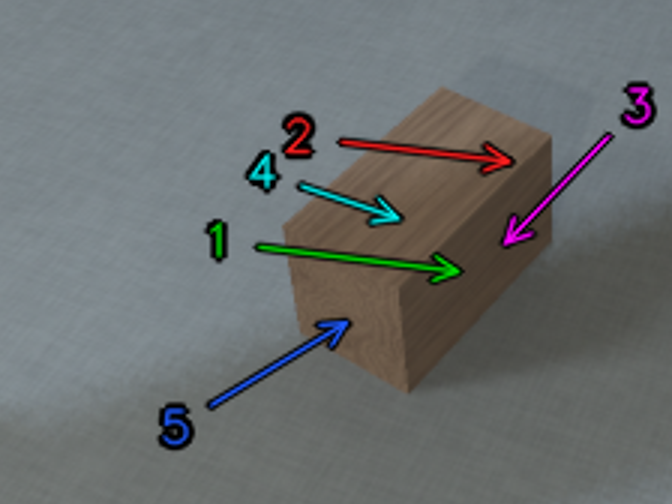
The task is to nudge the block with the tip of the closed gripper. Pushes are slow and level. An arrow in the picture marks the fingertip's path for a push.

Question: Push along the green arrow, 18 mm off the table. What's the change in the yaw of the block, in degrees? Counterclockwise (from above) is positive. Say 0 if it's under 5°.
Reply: 54
